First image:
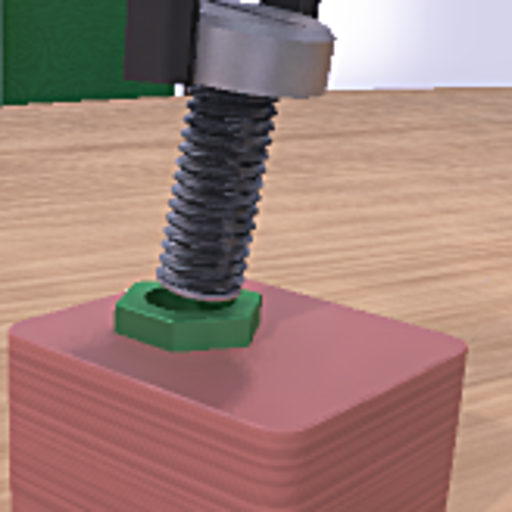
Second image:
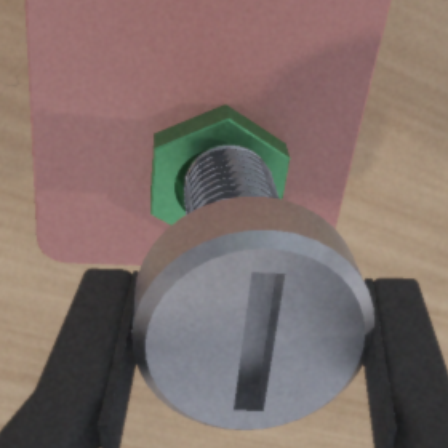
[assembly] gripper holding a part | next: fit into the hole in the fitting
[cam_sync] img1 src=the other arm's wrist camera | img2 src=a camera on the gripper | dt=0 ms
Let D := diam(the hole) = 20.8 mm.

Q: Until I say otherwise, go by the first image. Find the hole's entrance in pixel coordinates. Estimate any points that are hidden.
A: x=190, y=298

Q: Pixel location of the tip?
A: x=198, y=285

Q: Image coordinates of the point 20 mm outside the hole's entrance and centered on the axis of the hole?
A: x=193, y=212

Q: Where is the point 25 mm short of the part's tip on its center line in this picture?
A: x=218, y=179

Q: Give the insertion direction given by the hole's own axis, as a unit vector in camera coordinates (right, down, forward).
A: [-0.01, 0.95, 0.30]

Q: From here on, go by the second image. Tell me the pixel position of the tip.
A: x=228, y=184

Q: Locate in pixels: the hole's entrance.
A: x=220, y=187

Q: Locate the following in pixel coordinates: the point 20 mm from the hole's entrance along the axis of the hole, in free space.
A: x=227, y=238

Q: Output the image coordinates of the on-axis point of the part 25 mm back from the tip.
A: x=238, y=235

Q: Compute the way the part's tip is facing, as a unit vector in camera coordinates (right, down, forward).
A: [-0.18, -0.50, 0.85]

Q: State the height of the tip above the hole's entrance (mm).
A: 4 mm

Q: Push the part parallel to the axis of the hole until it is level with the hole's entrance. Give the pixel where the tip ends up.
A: x=227, y=174

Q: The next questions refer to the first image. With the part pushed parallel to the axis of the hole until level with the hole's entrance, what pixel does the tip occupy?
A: x=198, y=302

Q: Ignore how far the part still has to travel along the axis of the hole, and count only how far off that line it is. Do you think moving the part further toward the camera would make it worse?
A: Yes

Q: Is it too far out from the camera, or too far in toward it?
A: Too far in toward the camera, 3 mm.

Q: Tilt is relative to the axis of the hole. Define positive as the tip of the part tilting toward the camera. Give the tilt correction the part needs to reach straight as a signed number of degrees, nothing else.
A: 4.2

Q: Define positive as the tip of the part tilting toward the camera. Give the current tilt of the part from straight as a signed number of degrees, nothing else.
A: -4.2

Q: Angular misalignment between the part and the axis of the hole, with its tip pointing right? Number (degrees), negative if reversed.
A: -7.8

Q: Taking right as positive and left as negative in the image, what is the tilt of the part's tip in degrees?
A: -7.8°
